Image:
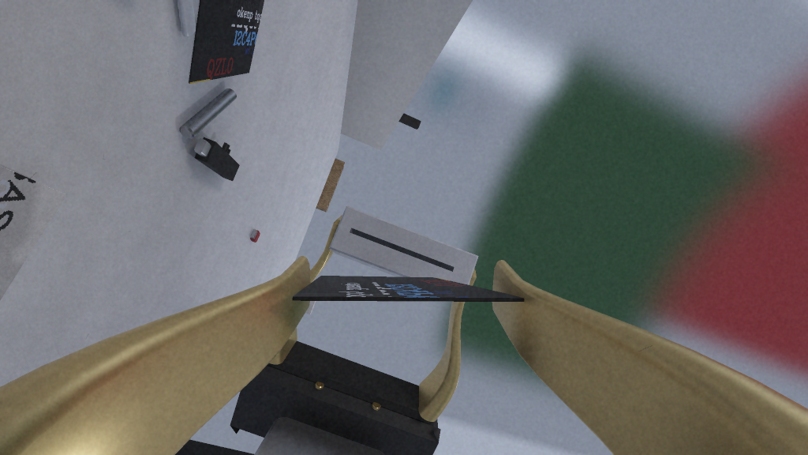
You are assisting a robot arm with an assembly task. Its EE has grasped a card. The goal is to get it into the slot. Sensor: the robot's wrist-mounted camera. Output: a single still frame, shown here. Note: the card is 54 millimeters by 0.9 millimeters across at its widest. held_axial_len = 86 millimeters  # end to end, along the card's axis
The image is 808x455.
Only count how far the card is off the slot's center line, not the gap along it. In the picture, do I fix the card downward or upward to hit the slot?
Fix it upward in the picture.

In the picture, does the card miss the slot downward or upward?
It misses downward in the picture.

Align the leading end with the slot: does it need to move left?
no

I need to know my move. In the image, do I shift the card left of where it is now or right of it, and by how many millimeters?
Right of it, 11 mm

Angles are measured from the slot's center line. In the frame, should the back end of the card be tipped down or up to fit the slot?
up

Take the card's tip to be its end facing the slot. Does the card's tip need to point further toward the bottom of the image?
Yes

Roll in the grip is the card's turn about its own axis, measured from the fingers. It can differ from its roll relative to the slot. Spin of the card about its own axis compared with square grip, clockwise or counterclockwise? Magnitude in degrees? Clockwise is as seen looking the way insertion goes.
0°

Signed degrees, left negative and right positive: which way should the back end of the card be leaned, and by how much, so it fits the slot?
-4°

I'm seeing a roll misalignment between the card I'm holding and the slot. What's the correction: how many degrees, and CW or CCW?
19° CW

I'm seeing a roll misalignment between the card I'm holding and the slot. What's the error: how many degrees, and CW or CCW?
19° CCW

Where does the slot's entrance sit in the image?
(402, 249)

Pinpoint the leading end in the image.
(379, 277)

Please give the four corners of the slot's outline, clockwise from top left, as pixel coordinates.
(351, 227), (454, 267), (452, 271), (349, 232)

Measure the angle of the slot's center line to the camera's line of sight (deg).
7

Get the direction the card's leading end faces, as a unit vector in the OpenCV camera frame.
[-0.17, 0.08, 0.98]

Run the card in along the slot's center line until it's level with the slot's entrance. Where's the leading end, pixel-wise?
(379, 277)
